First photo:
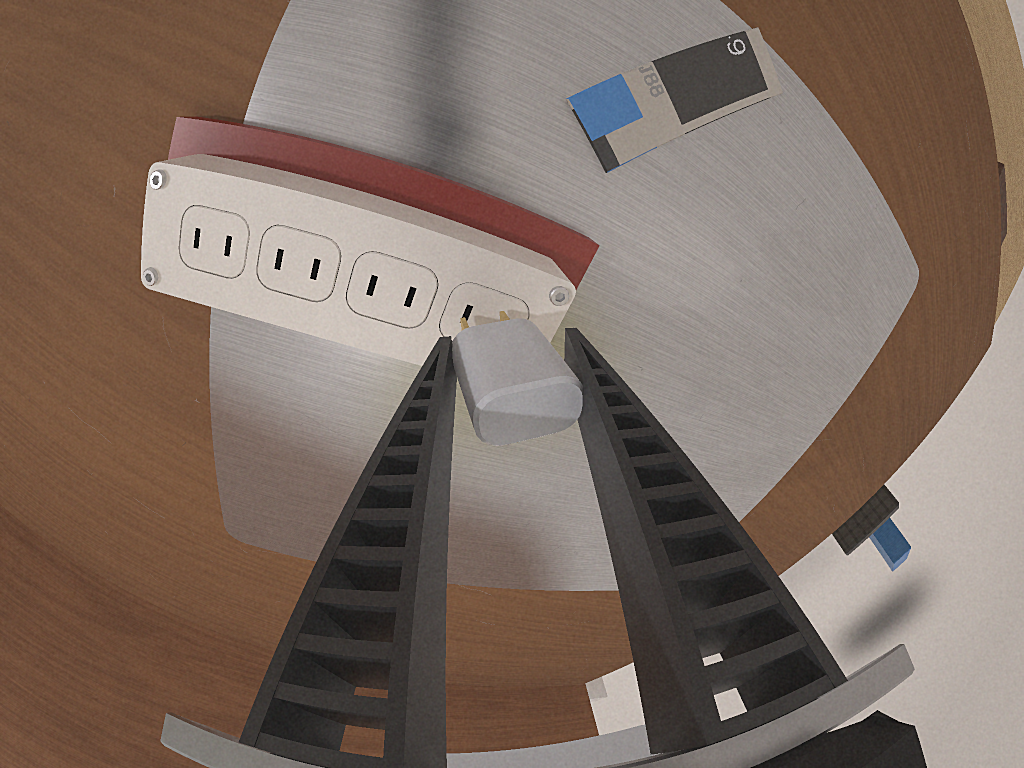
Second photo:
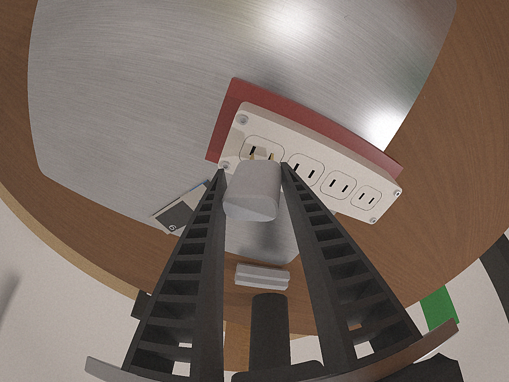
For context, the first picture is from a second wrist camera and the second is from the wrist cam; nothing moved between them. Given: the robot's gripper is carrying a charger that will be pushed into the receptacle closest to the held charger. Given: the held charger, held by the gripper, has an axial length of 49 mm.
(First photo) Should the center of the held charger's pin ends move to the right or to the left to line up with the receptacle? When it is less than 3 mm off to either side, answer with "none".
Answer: none

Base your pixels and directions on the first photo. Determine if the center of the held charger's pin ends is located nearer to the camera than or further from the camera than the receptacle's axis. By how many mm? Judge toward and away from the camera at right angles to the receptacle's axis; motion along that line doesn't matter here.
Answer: 0.9 mm nearer

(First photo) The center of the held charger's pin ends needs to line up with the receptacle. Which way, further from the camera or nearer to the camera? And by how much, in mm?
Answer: 0.9 mm further

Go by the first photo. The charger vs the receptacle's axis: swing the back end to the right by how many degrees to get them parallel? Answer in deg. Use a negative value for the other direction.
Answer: -7

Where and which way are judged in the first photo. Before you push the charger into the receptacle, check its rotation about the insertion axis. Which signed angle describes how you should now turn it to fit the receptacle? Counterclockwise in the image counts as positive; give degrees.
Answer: -27°
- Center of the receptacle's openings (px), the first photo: (484, 320)
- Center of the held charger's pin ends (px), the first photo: (482, 322)
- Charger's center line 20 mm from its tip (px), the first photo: (498, 352)
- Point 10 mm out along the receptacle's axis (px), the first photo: (487, 334)
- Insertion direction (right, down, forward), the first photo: [-0.16, -0.57, 0.81]
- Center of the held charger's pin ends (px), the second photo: (263, 157)
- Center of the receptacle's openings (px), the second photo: (261, 154)
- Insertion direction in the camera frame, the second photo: [0.04, -0.60, 0.80]
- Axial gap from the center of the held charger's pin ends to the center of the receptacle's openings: 3.3 mm
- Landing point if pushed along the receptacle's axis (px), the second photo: (263, 155)
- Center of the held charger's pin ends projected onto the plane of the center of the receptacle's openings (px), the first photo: (481, 318)
